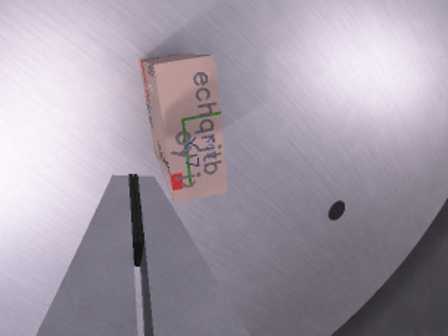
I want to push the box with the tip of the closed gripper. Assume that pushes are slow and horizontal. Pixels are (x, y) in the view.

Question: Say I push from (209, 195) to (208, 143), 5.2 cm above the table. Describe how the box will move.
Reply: It slides, and turns counterclockwise by about 10° (seen from above).
